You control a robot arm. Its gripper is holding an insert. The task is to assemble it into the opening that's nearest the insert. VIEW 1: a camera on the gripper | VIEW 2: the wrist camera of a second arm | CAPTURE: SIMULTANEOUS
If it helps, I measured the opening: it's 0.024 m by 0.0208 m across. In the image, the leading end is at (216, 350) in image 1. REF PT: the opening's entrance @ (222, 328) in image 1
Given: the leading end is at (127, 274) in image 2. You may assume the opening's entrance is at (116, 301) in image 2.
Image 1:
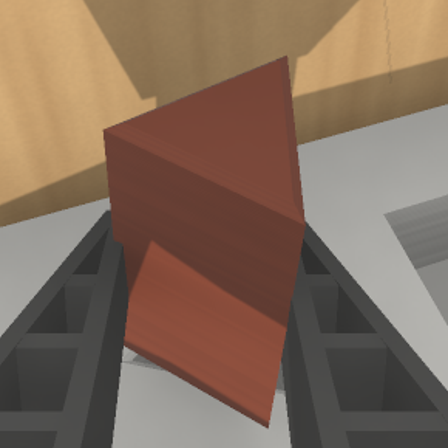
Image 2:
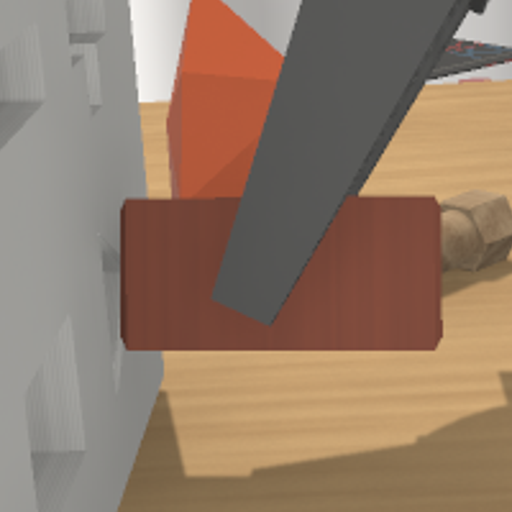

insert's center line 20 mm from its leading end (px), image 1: (222, 274)
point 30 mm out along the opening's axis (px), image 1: (226, 213)
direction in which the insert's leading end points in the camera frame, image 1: [-0.02, 0.71, 0.70]
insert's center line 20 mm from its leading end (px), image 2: (256, 273)
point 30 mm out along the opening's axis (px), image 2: (311, 293)
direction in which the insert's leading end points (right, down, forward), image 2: [-0.99, 0.00, 0.12]
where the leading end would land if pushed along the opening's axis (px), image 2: (116, 274)
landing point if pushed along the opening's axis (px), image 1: (216, 355)

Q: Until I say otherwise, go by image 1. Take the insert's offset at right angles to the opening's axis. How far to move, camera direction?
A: 4.1 mm away from the camera.

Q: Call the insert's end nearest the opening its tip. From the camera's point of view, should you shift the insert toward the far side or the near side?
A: The far side

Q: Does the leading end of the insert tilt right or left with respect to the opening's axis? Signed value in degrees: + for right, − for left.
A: -1

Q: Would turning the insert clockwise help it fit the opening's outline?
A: No.

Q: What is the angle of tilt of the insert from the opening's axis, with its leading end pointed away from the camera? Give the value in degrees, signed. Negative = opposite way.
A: -2

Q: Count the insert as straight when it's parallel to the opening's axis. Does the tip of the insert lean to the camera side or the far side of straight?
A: It leans to the camera side, by 2°.

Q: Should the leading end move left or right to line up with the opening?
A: right

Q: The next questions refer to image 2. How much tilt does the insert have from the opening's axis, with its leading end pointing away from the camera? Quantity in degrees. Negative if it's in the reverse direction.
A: 1
